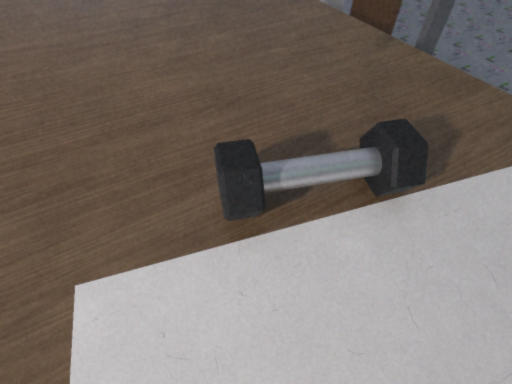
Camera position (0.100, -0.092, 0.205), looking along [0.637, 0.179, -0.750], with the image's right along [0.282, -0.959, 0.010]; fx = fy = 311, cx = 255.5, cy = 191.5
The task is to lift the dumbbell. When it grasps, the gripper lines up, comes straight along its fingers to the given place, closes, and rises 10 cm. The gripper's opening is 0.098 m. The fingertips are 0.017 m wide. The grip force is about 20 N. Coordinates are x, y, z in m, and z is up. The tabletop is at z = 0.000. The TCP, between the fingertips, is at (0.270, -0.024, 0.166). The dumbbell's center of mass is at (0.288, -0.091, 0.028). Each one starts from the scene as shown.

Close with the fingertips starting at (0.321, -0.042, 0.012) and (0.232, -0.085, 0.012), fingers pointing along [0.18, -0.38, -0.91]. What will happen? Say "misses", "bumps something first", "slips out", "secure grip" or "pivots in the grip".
secure grip

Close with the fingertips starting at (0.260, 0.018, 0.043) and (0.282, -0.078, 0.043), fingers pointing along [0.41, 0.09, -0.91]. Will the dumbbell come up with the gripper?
No.

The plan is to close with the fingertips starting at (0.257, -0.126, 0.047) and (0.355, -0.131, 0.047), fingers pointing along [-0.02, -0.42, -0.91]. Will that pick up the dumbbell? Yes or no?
No

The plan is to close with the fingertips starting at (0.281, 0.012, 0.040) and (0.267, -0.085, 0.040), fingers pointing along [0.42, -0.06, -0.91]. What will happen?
It slips out of the fingers as they lift.

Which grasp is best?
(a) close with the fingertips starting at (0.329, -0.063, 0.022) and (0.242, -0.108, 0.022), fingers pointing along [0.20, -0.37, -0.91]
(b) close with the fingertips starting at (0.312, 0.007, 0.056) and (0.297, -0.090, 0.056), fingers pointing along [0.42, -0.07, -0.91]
(a)

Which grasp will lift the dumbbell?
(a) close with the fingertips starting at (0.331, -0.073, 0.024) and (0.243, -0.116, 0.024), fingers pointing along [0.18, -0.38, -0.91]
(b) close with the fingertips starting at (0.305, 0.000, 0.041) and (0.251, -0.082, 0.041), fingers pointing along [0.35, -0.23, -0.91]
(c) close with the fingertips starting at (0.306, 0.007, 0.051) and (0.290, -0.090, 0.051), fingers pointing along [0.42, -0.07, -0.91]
(a)
